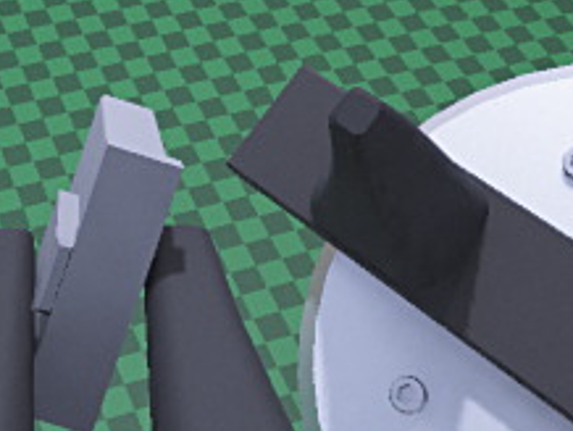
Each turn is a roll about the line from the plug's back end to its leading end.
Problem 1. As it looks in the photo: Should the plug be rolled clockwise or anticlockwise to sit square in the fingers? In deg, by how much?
Anticlockwise, 19°
